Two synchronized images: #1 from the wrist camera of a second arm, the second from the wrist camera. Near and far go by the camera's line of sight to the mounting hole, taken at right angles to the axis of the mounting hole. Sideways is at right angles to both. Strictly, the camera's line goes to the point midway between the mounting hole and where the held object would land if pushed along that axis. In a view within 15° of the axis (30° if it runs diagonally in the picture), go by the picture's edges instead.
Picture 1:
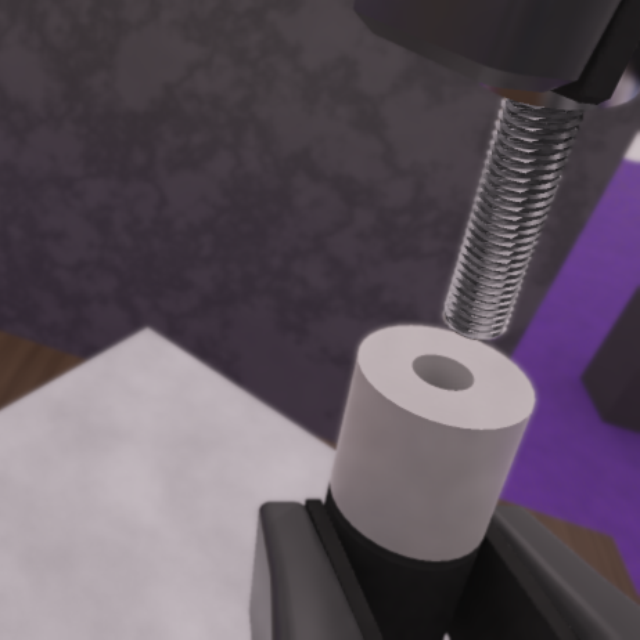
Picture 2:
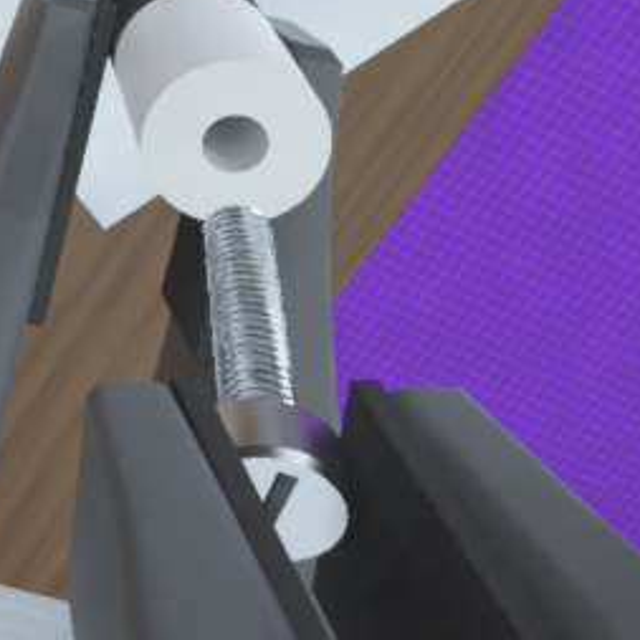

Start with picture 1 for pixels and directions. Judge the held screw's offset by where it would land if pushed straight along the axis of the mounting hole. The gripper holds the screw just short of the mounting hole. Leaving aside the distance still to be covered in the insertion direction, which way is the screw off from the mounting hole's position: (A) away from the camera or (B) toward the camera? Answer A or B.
B
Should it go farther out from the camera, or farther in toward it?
Farther out from the camera, 3.2 mm.
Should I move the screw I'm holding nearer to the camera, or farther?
I should move it farther.
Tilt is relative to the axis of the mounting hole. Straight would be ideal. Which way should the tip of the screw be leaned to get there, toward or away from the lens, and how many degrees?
Toward the lens, 11°
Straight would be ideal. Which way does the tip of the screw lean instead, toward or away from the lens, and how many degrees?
Away from the lens, 11°
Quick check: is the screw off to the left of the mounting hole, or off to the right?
It's off to the right.
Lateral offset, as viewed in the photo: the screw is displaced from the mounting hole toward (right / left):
Right
